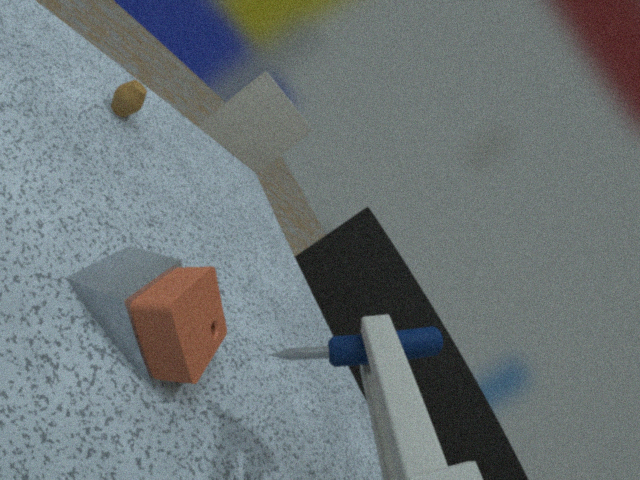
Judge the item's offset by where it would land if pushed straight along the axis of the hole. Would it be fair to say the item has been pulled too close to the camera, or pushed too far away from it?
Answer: pulled
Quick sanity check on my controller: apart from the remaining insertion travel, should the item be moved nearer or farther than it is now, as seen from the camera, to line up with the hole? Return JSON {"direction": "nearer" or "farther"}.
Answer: {"direction": "farther"}
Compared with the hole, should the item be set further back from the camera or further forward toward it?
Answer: Further back
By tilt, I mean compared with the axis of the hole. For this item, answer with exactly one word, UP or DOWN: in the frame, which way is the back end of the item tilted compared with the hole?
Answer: UP
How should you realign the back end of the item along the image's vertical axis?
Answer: Tilt it down
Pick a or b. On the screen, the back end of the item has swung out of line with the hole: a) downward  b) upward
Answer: b
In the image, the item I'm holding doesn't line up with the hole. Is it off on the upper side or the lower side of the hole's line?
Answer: lower
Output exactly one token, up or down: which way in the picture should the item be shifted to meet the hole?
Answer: up
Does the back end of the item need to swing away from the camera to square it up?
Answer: No
